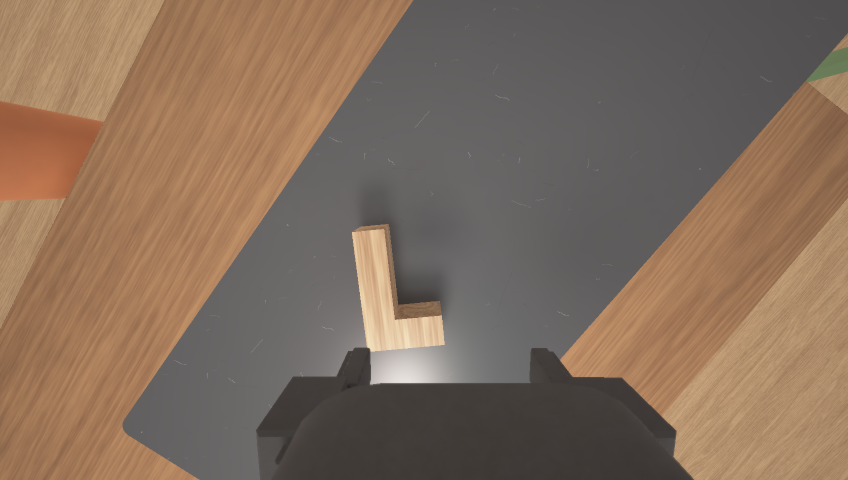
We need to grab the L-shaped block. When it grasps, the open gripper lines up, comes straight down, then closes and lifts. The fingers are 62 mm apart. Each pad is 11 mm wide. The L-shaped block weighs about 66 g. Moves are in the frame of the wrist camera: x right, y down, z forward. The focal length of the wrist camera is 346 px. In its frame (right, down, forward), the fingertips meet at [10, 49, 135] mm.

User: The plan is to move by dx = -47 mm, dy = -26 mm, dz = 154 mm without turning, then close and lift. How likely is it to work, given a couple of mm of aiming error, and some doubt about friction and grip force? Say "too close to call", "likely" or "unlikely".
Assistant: likely
